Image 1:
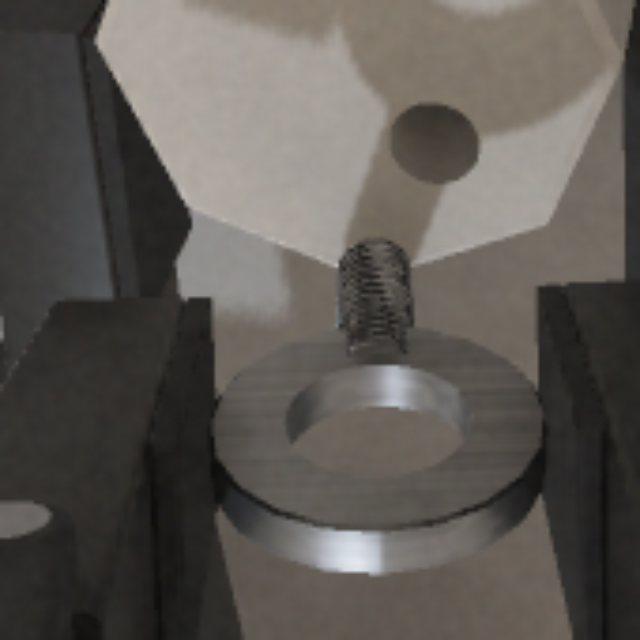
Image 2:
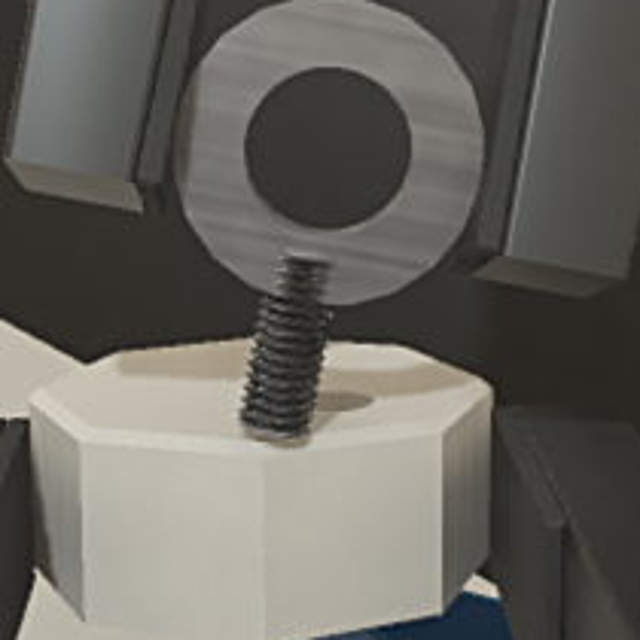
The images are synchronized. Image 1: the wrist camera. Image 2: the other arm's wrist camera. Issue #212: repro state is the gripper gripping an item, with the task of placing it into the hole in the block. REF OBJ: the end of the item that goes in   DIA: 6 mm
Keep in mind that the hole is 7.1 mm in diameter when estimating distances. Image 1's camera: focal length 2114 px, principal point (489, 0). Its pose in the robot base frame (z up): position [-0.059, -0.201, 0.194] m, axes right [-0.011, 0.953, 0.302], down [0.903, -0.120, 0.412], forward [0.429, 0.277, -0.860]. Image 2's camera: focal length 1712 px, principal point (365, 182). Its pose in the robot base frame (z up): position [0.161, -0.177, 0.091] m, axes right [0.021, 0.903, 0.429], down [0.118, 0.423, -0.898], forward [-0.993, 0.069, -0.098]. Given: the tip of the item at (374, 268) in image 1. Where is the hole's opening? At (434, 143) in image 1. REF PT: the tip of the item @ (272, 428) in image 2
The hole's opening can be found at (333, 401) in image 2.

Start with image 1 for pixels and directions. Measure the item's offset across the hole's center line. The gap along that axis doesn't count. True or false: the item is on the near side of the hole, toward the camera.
False
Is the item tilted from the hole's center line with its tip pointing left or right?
Left
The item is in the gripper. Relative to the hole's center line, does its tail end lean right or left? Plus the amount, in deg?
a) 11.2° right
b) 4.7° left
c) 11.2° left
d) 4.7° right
a
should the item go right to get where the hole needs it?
yes
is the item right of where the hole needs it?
no
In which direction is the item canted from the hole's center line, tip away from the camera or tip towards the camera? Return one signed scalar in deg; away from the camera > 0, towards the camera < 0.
3.9
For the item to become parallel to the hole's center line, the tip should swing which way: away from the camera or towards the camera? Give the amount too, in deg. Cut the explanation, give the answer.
Towards, 3.9°
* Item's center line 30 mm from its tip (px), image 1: (380, 513)
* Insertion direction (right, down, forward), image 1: [0.14, -0.42, 0.90]
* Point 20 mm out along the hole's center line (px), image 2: (330, 165)
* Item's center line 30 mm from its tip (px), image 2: (349, 48)
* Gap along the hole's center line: 0.7 mm
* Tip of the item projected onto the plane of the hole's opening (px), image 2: (272, 437)
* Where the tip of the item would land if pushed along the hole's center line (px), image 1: (375, 264)
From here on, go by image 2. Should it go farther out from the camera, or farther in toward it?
Farther out from the camera, 11.2 mm.
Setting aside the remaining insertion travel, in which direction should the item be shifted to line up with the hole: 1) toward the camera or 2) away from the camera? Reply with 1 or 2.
2
